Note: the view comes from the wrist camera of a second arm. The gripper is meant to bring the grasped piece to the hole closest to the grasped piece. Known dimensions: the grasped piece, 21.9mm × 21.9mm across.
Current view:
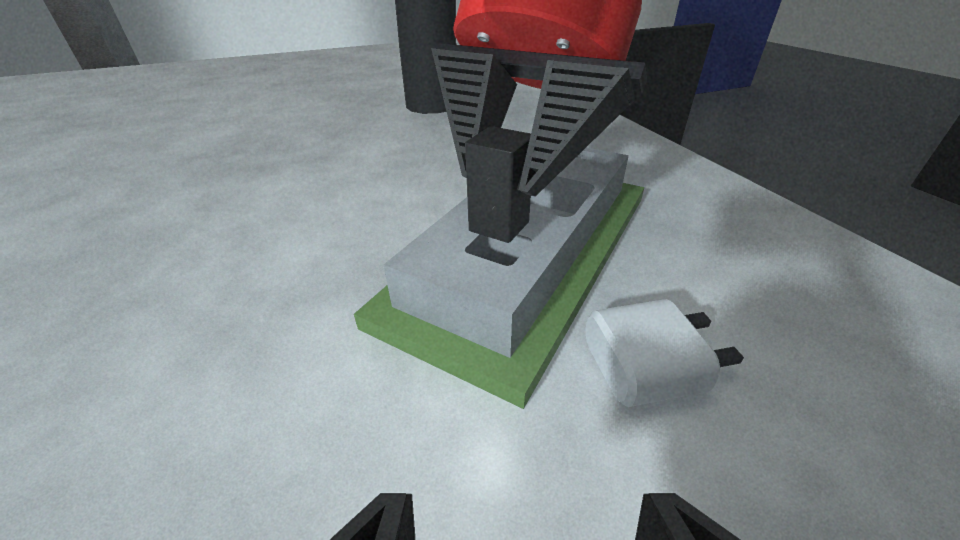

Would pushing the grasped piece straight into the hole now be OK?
Yes. It's lined up and straight, so push it straight in.
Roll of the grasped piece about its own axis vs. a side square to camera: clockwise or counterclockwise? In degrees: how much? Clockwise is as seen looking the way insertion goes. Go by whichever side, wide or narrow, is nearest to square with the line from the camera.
clockwise, 28°
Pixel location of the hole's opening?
(498, 245)
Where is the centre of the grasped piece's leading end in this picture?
(499, 225)
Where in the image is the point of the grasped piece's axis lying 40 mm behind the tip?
(500, 143)
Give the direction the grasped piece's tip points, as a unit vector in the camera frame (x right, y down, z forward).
[0.02, 0.78, 0.62]
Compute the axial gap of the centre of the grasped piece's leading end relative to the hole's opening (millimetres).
11.0 mm
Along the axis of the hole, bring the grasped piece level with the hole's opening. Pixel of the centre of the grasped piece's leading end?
(499, 245)
